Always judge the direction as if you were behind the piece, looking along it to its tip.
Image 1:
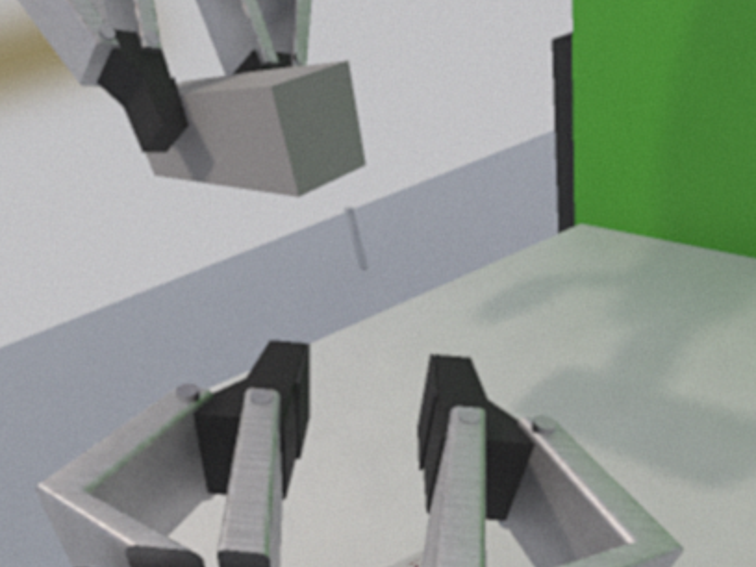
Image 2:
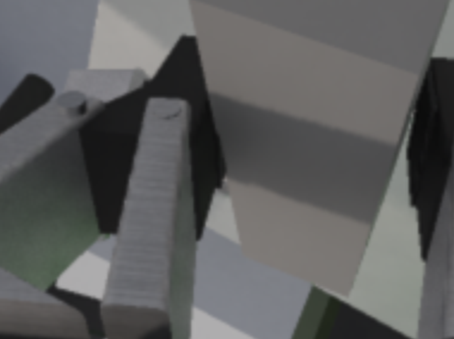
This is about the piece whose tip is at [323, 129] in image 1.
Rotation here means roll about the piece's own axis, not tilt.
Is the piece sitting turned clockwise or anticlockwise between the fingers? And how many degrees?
Clockwise, 16.4°
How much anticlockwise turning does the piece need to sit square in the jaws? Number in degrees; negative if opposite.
+16.4
